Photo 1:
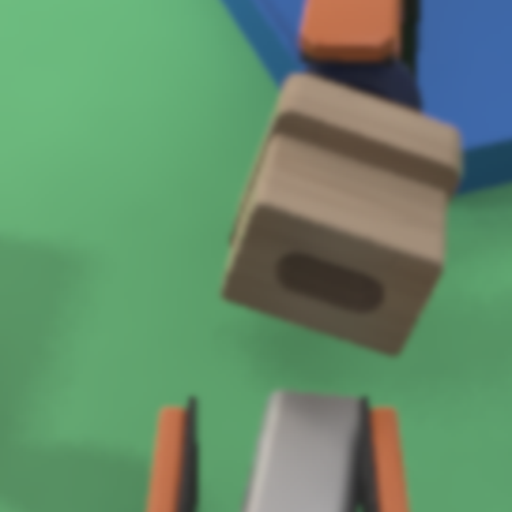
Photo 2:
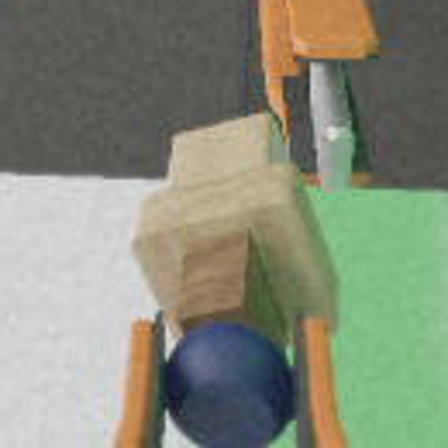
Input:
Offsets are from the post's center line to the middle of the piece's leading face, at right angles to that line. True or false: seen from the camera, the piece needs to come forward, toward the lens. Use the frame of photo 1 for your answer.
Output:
False
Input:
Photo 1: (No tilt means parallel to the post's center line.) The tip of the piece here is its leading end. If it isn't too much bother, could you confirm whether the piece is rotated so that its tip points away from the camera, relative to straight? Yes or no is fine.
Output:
Yes
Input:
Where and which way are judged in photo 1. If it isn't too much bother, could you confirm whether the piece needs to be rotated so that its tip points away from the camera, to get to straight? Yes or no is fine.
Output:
No
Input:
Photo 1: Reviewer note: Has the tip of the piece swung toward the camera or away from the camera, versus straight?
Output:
The tip has swung 3.4° away from the camera.
